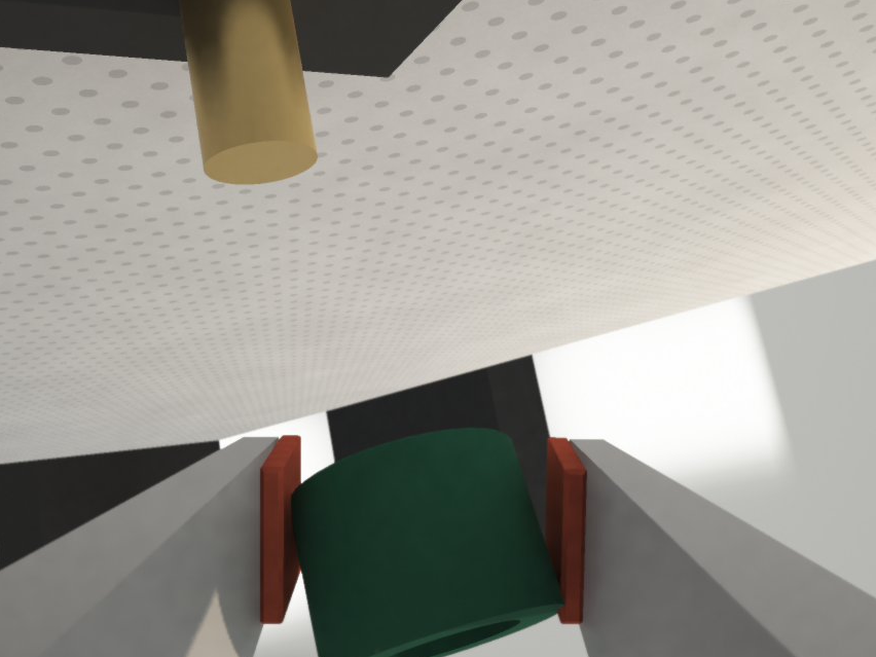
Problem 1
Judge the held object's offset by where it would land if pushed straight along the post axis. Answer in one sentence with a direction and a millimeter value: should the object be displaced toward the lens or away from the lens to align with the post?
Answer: It should be displaced 13 mm away from the lens.
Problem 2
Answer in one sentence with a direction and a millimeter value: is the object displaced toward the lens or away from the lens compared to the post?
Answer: It is displaced 13 mm toward the lens.
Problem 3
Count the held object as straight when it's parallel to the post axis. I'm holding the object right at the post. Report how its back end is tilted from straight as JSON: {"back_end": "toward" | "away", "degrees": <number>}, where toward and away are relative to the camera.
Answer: {"back_end": "toward", "degrees": 15}
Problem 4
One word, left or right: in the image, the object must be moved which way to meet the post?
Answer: left
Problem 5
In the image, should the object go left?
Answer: Yes
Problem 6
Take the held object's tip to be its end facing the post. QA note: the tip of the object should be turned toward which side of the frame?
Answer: Right
